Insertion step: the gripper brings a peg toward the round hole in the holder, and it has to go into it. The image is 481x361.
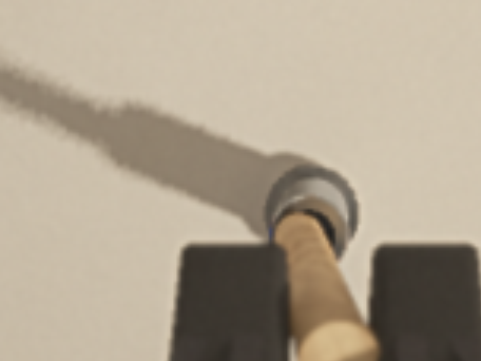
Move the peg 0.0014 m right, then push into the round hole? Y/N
No. Swing the peg's rear end 5° left, pivoting on its tip. Then make that move, and push it straight in.

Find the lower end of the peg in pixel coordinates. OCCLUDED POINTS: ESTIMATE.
(298, 238)

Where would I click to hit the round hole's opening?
(309, 236)

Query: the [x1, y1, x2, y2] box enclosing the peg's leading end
[274, 214, 322, 263]

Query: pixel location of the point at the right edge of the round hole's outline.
(335, 236)

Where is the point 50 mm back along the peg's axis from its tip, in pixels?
(336, 354)

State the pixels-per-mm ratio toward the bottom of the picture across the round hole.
7.3

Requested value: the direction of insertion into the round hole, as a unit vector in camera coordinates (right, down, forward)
[0.00, 0.07, 1.00]

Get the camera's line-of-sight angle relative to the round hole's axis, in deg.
10°

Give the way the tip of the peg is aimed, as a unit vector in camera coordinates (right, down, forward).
[-0.09, 0.06, 0.99]

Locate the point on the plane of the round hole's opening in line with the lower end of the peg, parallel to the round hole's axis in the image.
(299, 235)
